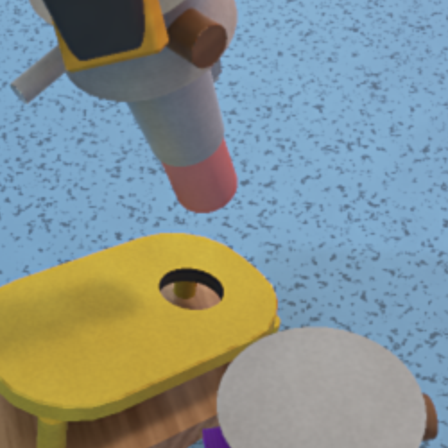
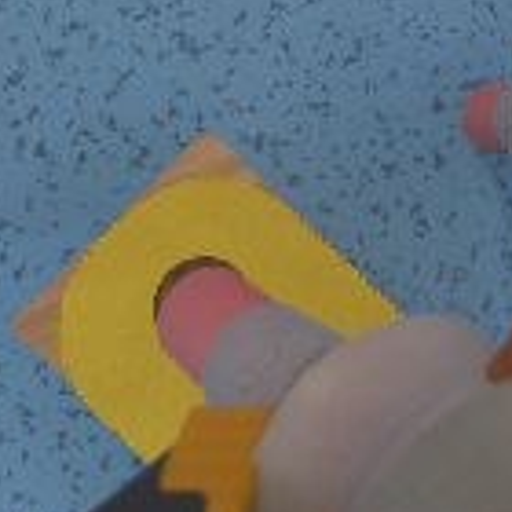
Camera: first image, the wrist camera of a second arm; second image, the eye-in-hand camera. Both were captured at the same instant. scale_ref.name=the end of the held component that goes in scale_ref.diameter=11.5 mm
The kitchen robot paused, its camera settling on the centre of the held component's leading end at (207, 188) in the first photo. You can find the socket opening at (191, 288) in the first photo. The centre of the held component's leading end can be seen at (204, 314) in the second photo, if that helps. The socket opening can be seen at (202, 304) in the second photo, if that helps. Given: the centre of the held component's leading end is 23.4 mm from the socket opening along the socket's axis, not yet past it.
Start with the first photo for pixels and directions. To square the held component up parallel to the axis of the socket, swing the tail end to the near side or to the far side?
far side
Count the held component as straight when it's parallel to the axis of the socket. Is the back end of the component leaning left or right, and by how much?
Left, 18°
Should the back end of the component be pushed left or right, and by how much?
Right, 18°
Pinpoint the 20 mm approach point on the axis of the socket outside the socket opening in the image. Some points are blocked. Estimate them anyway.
(204, 204)
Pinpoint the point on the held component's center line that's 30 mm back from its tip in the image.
(163, 73)
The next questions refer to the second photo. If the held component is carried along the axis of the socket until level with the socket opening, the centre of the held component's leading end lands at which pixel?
(203, 304)
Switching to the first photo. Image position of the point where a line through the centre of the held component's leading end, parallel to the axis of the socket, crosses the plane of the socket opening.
(191, 288)
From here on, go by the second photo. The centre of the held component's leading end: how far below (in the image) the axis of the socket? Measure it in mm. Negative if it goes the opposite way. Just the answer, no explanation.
0.0
